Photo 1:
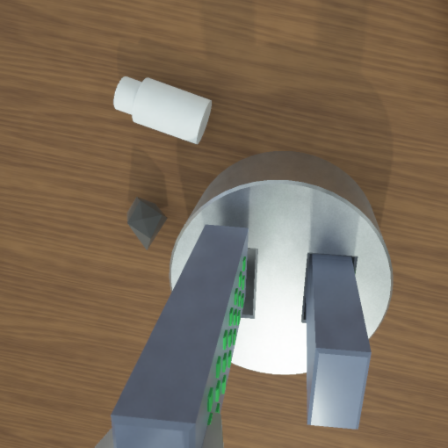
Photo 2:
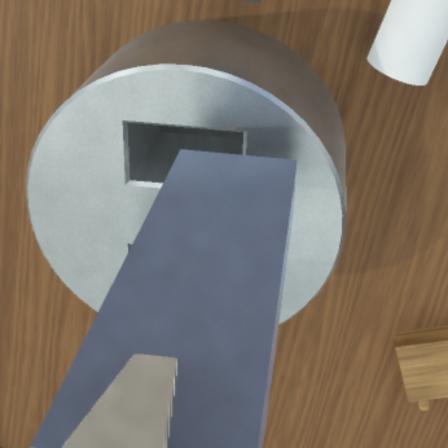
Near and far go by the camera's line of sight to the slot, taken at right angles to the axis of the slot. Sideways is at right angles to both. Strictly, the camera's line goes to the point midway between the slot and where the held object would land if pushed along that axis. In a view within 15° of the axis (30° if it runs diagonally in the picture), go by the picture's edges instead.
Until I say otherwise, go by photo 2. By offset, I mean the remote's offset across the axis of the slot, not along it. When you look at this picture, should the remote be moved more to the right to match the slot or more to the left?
left
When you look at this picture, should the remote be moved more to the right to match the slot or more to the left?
left
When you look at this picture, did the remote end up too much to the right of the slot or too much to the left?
right
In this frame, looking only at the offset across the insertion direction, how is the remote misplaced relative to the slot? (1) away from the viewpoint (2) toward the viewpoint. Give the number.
2
